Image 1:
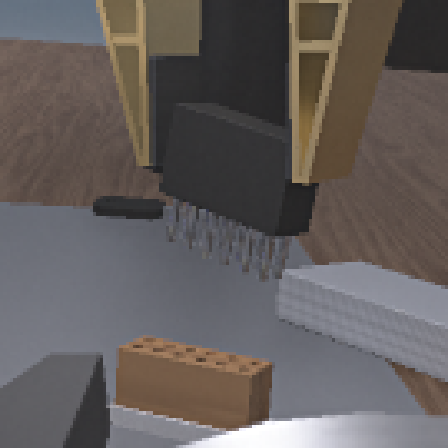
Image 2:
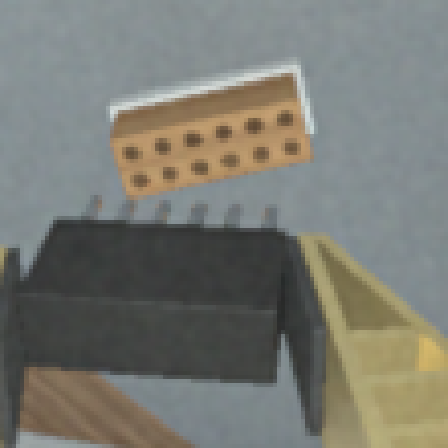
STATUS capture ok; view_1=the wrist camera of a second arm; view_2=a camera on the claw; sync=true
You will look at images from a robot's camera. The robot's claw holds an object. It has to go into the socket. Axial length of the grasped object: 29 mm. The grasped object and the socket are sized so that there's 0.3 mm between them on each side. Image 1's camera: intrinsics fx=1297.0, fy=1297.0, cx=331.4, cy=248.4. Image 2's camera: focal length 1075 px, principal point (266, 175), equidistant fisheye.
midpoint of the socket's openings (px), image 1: (195, 353)
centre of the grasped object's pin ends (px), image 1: (222, 258)
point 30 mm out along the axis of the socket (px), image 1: (205, 215)
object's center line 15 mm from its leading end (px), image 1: (236, 189)
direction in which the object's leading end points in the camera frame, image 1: [-0.21, 0.95, 0.24]
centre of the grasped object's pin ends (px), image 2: (182, 221)
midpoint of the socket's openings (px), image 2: (211, 151)
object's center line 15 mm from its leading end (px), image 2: (165, 277)
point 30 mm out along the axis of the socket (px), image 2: (210, 240)
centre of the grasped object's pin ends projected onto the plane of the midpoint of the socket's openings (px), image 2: (186, 160)
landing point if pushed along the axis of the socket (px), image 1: (215, 356)
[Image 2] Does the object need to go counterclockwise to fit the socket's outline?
Yes
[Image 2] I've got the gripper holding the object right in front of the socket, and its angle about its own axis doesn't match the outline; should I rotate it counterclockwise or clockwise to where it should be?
Rotate it 13° counterclockwise.
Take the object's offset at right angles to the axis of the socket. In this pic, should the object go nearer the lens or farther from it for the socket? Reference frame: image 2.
Nearer
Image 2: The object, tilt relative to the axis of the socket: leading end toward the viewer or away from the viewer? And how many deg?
toward, 2°
